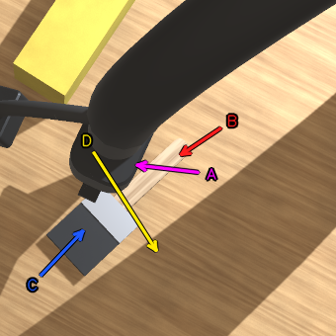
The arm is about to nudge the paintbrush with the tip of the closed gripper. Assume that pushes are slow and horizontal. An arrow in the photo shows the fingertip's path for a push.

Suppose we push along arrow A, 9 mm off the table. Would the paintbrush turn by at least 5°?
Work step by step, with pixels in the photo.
The push goes from (197, 172) to (137, 165).
In the photo, it goes mostly left.
The center of mass is at (113, 210).
The push's line passes above the center of mass.
Pushing left, above the center of mass, turns it counterclockwise.
Answer: Yes.
